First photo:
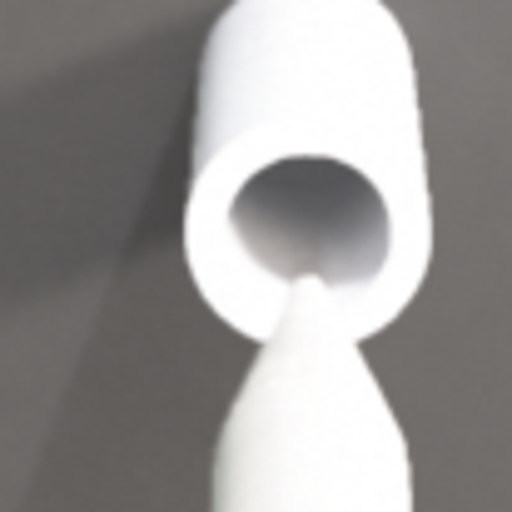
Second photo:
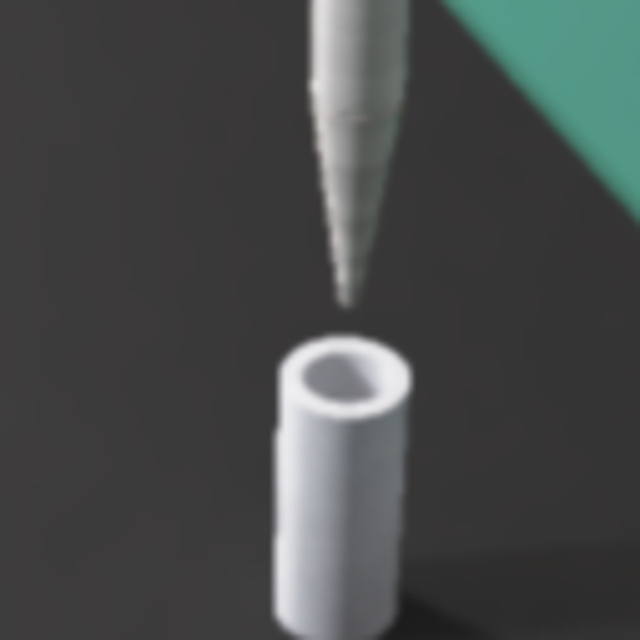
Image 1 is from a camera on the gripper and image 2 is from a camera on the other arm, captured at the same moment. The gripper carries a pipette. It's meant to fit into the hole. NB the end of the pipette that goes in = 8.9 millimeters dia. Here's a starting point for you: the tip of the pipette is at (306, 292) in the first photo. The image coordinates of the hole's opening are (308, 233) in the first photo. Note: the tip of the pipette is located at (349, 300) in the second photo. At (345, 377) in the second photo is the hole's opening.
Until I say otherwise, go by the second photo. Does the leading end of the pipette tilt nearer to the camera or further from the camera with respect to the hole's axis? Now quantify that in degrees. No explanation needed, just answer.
0°
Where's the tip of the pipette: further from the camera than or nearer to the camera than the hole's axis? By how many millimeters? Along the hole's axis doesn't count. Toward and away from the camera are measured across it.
nearer, 0.1 mm
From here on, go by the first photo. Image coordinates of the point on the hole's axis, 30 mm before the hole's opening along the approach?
(311, 417)
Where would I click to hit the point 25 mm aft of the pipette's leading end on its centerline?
(309, 457)
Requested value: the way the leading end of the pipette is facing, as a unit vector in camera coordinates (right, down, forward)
[0.00, -0.24, 0.97]
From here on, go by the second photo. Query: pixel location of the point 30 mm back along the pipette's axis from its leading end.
(359, 58)
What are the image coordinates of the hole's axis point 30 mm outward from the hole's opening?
(354, 145)
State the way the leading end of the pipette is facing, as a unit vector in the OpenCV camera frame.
[0.01, 0.82, 0.58]
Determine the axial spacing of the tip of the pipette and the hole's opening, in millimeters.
10.3 mm
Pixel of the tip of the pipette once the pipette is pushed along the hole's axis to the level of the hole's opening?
(346, 377)
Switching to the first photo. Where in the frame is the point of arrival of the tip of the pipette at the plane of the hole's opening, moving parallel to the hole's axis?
(305, 235)
